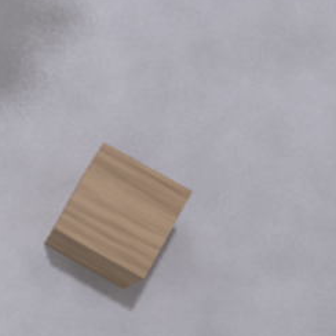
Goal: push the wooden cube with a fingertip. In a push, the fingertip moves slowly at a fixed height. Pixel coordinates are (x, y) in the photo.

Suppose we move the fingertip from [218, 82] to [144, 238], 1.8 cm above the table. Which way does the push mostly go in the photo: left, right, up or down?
down

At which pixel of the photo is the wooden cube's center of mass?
[114, 219]

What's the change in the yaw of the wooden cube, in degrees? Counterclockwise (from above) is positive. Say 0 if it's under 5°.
-36
